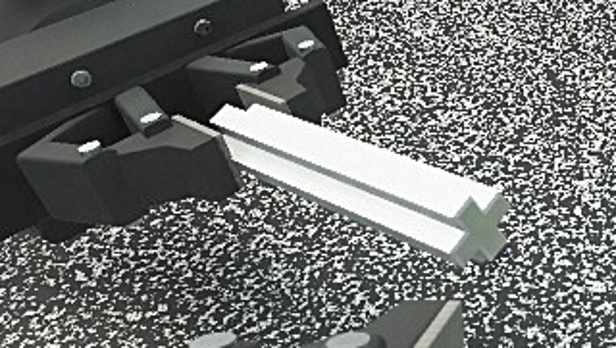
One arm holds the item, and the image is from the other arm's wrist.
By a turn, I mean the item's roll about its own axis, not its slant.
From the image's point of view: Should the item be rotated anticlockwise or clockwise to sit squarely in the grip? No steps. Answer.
Clockwise
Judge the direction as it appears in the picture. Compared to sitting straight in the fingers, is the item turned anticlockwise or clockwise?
Anticlockwise
